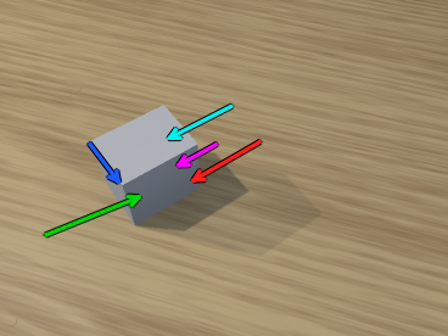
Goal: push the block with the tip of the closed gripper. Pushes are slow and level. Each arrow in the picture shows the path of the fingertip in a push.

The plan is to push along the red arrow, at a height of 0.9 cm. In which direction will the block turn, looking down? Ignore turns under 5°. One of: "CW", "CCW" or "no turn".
CW
